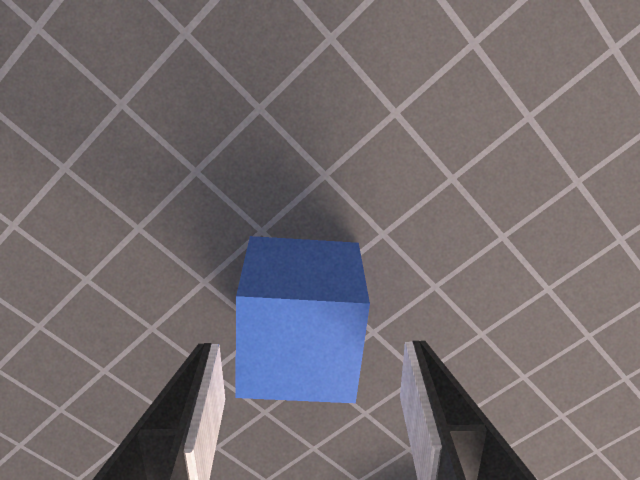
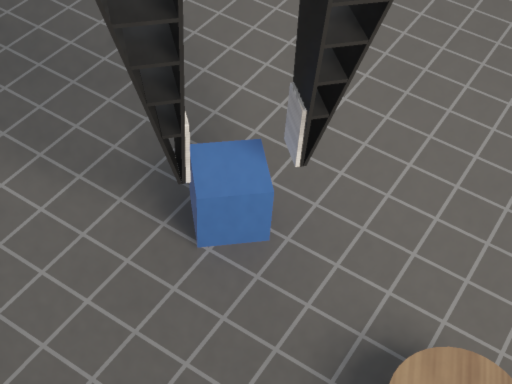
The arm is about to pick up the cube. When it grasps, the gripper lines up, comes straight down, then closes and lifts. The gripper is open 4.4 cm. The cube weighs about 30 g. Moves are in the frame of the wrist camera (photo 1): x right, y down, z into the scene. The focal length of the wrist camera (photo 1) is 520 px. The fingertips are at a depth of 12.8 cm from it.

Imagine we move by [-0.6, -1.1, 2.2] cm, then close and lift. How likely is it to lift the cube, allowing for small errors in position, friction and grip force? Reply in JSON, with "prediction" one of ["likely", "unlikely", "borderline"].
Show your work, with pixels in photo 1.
Open fingertips: [217, 315] and [370, 313]
Their height above the table: 1.2 cm
Way in: clear.
The fingers overlap it by 2.0 cm from their tips.
Width at the pads: 3.2 cm
Once gripped, the pads press on it head-on.
Weight: about 30 g
Center of mass: [300, 316], 0.2 cm horizontally from the middle of where it's gripped
The pads can hold that.
Answer: {"prediction": "likely"}
